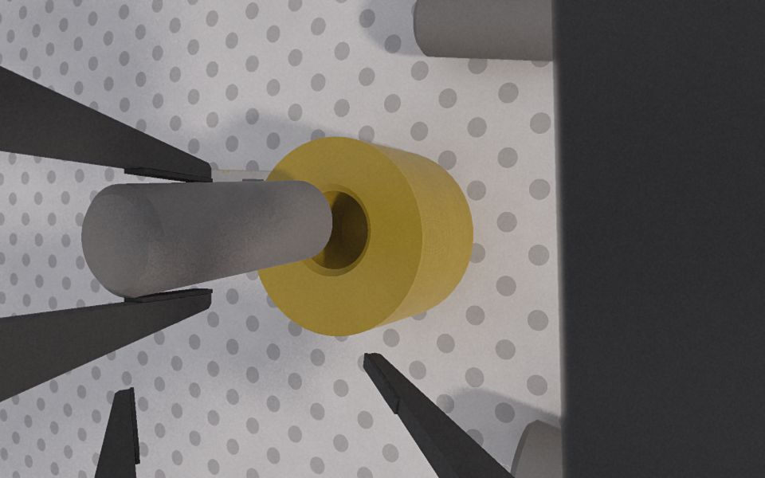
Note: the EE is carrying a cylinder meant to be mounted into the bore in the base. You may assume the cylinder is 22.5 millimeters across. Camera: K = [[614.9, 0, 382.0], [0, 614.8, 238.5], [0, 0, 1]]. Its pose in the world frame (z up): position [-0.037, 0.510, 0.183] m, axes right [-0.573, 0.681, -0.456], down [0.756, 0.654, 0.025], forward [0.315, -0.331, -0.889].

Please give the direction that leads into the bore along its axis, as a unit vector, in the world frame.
[0.00, 0.00, -1.00]
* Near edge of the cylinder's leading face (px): [329, 219]
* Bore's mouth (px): [329, 230]
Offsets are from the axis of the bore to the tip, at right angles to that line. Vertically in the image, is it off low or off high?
High
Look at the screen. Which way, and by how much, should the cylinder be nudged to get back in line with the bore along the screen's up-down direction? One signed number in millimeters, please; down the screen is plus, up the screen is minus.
+3.1 mm
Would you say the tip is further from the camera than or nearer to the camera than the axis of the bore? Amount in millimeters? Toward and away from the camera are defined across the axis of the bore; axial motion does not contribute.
Further, 4.0 mm
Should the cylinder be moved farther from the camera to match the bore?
No
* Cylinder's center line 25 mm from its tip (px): [246, 226]
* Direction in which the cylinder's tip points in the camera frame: [0.45, -0.09, 0.89]
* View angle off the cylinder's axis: 34 deg
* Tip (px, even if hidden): [302, 219]
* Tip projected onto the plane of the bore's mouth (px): [318, 220]
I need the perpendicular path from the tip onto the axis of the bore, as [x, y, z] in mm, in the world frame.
[-0.3, 5.1, 0.0]
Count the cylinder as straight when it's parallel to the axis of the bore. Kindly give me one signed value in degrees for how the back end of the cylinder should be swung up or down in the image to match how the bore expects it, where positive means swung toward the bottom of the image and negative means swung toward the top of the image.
-4°
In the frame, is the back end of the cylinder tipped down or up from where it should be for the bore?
down
